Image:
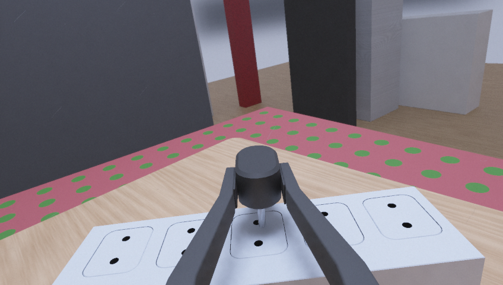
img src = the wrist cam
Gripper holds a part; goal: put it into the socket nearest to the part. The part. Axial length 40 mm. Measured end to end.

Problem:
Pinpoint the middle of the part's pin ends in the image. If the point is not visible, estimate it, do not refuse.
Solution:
(261, 216)

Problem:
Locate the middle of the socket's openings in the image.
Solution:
(257, 232)

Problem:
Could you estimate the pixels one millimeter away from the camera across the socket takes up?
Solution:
1.1

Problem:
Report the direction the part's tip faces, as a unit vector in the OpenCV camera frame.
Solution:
[0.08, 0.92, 0.38]

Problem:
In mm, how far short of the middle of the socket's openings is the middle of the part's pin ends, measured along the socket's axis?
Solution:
1.3 mm

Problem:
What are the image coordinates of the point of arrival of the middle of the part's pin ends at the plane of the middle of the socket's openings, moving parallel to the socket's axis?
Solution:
(261, 218)

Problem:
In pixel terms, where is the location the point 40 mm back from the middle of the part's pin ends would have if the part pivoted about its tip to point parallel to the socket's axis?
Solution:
(253, 158)

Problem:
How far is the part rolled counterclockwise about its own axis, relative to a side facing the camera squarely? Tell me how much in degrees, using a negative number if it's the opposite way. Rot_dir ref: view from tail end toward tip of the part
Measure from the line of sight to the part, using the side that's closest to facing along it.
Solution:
0.0

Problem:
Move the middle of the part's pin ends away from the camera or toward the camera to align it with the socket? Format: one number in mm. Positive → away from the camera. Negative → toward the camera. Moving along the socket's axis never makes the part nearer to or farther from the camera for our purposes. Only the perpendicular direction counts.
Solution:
-12.7

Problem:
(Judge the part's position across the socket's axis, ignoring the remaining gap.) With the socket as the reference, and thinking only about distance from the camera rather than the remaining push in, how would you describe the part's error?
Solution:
Further from the camera than the target

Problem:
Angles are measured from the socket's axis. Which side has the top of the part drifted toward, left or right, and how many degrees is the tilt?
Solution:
Right, 2.9°

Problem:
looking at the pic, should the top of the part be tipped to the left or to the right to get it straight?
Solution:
left

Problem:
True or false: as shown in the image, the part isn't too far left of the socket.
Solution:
True
